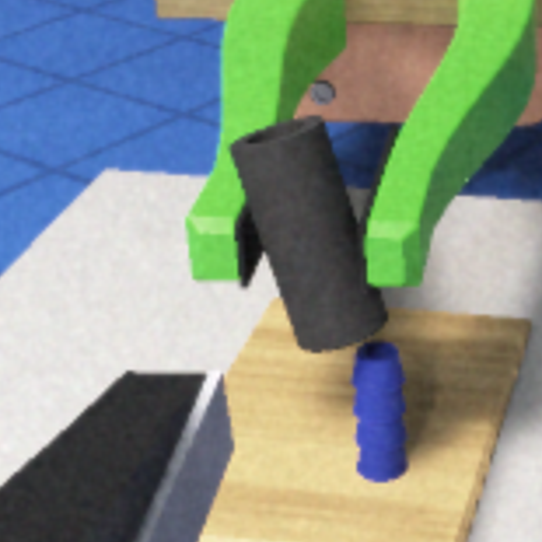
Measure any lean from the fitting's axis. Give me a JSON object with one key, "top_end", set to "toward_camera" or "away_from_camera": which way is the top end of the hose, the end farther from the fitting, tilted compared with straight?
{"top_end": "away_from_camera"}

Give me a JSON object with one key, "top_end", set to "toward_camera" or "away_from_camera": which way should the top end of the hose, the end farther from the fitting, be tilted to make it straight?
{"top_end": "toward_camera"}

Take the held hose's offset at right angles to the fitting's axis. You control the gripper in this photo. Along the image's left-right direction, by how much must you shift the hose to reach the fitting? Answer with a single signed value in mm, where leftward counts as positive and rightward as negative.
-4.3 mm

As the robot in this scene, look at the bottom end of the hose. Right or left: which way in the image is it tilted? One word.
right

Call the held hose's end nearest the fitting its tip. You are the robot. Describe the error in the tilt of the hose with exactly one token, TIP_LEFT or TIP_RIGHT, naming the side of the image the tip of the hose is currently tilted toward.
TIP_RIGHT
